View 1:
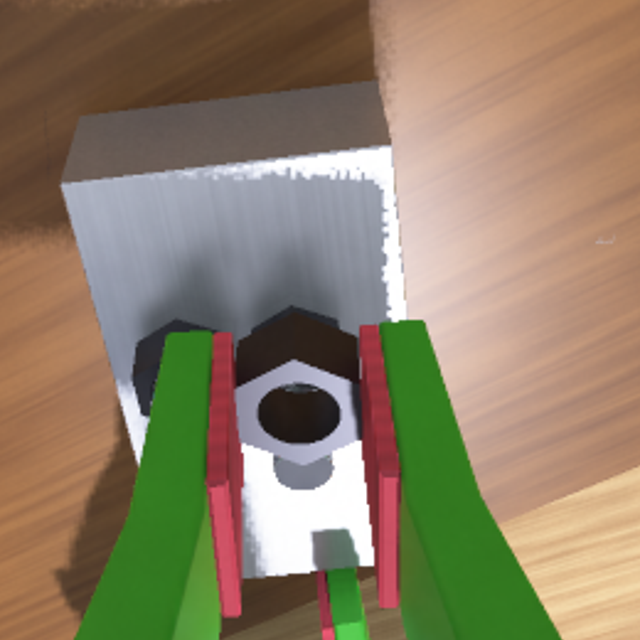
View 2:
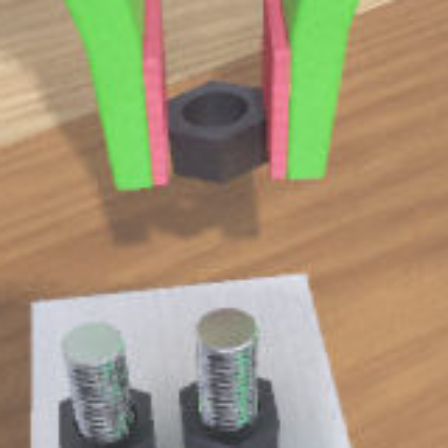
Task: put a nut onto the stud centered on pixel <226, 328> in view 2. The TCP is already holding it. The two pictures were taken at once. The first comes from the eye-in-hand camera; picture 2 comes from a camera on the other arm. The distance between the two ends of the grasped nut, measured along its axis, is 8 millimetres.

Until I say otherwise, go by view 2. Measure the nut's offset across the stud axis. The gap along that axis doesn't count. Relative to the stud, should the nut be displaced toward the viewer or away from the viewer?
Toward the viewer
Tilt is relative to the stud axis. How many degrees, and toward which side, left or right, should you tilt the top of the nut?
3 degrees, right
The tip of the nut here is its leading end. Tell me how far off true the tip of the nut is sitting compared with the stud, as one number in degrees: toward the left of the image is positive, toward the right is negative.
-3°
